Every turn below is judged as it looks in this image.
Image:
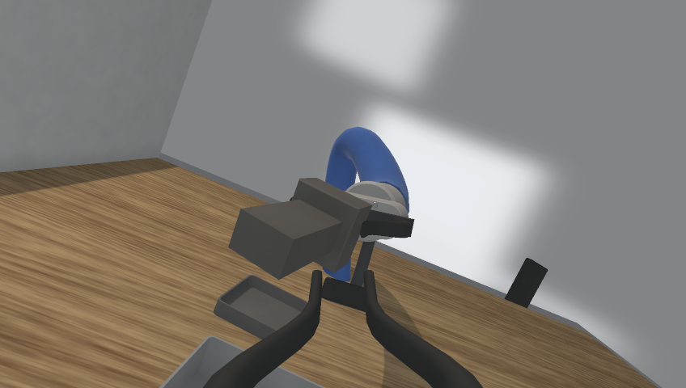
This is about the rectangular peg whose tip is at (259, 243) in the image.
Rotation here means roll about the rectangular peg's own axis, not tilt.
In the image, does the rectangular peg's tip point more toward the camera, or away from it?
Toward
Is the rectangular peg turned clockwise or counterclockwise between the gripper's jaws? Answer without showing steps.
Clockwise
